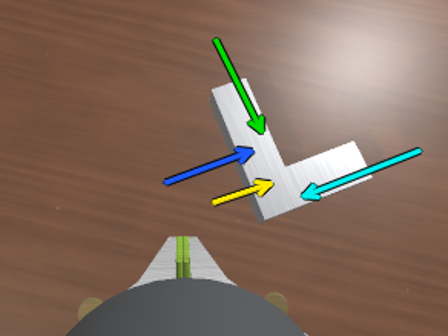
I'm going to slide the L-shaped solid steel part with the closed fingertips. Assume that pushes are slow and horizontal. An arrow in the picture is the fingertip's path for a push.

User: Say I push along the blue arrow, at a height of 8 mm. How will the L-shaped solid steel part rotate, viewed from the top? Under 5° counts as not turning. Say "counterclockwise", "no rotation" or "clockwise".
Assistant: clockwise
